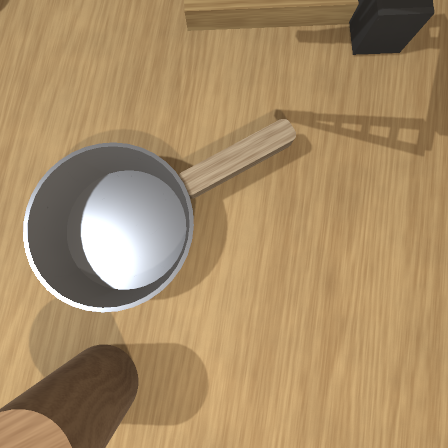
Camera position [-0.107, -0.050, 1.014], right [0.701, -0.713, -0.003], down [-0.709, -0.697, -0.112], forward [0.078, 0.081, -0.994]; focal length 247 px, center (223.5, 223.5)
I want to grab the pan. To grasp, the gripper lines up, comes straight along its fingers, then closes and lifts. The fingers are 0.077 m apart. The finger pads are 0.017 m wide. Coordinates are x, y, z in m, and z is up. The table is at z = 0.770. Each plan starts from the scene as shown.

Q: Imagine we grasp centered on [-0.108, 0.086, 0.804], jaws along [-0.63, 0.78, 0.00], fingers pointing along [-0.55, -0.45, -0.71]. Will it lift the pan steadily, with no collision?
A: No

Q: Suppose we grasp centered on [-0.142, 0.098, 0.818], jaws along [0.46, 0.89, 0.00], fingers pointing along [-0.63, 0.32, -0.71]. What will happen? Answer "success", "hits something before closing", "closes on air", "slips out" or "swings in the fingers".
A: slips out
